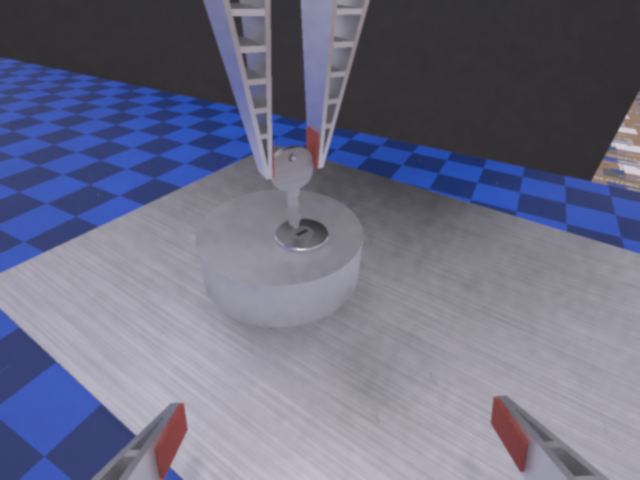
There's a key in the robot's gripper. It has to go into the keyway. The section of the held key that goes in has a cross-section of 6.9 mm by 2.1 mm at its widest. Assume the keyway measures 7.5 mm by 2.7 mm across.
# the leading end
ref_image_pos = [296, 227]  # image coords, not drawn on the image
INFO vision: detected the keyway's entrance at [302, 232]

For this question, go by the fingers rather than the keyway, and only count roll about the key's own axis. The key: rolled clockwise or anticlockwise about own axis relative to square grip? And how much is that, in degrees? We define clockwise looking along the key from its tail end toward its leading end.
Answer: Unclear from this view: somewhere between 7° clockwise and 25° anticlockwise. I'd look again from closer, or from another side.

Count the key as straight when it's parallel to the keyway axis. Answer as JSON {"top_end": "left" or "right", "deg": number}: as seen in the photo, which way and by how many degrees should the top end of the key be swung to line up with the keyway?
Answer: {"top_end": "right", "deg": 3}

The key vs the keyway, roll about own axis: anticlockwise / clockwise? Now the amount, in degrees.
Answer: Hard to tell from this view: probably between 39° clockwise and 6° clockwise. I'd look again from closer, or from another side.

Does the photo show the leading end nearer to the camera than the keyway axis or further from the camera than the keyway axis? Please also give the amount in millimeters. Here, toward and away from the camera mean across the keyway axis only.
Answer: nearer, 2.6 mm

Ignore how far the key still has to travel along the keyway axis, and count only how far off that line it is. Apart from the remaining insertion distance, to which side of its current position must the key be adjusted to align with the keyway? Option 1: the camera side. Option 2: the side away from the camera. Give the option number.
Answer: 2
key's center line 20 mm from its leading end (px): [293, 193]
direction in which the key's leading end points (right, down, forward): [0.01, 0.79, 0.61]
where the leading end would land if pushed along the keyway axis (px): [296, 235]
